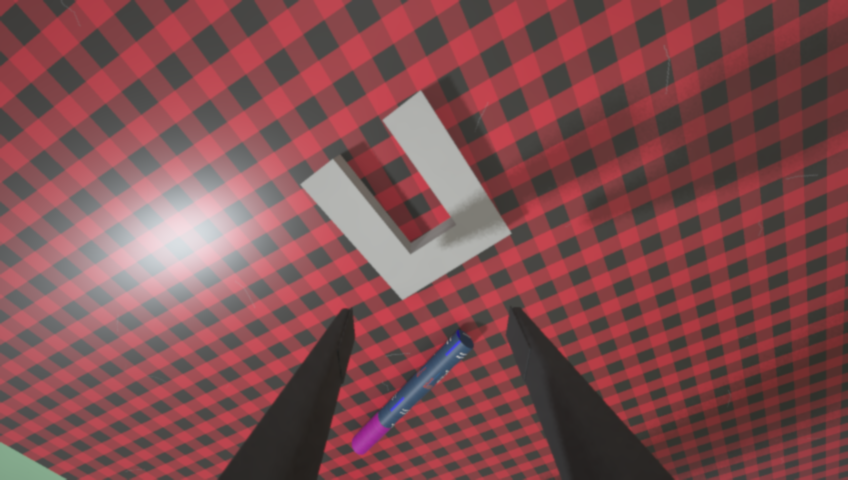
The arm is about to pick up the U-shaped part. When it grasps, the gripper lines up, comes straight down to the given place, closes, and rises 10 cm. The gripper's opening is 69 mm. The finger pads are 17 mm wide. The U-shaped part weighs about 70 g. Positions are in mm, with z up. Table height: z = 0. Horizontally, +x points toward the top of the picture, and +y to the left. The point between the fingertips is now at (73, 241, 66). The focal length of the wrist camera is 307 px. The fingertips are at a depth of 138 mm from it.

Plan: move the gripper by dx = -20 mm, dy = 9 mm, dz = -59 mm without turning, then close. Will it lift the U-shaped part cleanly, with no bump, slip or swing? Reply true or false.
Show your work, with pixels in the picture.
Open fingertips: (360, 288) and (466, 287)
Their height above the table: 6 mm
Way in: clear.
The fingers overlap it by 10 mm from their tips.
They meet a corner or a slope.
That's too steep for friction to hold.
Answer: false

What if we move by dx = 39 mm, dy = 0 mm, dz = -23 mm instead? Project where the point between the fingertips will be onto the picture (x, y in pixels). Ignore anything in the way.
(429, 222)

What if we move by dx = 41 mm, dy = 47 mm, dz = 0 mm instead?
(311, 239)
